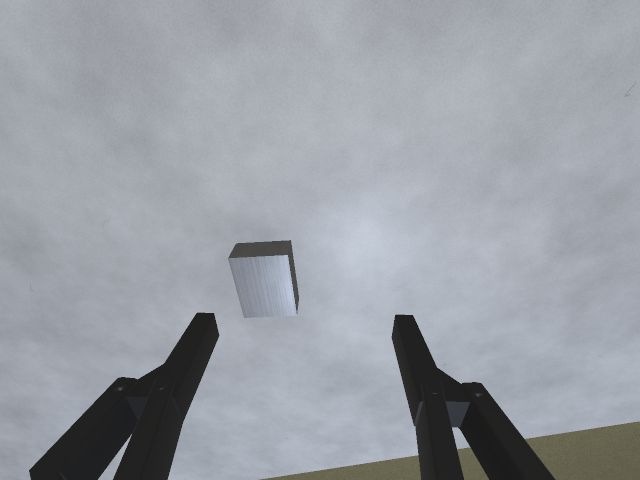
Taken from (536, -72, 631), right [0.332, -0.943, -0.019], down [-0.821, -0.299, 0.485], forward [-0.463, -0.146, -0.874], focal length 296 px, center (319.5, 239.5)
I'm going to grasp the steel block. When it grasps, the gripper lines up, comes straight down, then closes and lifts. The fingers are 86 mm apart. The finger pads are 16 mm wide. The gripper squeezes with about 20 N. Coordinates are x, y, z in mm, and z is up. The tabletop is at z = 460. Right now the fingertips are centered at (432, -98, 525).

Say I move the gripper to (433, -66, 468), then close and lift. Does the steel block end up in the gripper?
Yes

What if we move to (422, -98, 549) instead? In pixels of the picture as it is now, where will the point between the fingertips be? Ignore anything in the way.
(293, 382)

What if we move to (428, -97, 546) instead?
(296, 367)

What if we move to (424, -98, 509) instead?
(301, 313)

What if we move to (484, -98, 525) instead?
(343, 239)

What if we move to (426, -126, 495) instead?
(349, 308)

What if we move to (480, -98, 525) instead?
(340, 245)
